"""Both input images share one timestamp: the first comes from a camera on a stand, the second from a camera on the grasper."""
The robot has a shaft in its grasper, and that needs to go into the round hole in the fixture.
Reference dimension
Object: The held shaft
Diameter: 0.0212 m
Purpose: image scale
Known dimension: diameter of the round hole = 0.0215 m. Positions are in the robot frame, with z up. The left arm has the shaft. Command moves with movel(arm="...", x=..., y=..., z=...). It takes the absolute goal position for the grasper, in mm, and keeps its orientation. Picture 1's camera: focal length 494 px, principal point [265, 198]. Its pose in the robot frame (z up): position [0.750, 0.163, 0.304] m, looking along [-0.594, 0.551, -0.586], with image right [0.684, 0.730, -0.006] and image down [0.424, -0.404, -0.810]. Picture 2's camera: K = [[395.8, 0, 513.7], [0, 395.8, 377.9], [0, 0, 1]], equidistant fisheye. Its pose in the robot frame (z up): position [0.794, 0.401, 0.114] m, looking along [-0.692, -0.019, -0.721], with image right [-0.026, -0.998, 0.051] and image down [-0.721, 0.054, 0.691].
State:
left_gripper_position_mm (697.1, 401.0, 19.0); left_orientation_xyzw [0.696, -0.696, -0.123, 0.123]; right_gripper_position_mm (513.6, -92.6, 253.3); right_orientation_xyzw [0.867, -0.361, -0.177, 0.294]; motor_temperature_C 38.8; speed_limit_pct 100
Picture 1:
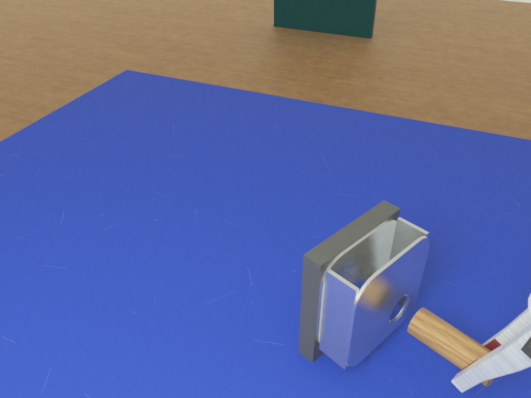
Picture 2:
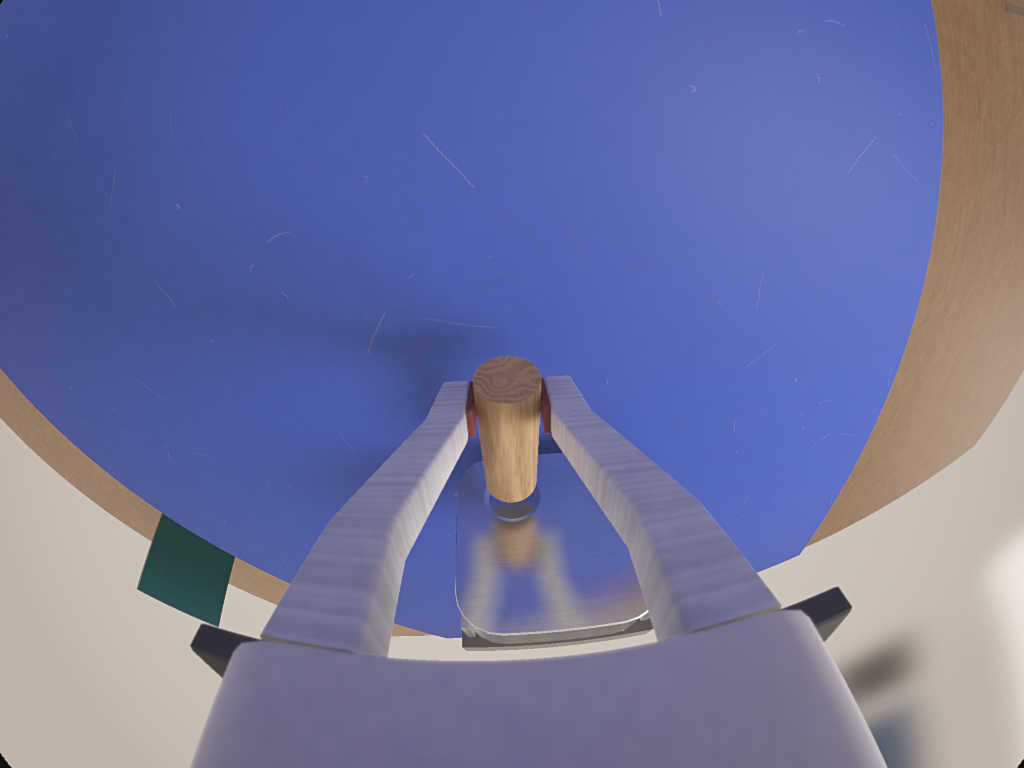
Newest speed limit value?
100%

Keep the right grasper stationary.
movel(arm="right", x=513.6, y=-92.6, z=253.3)
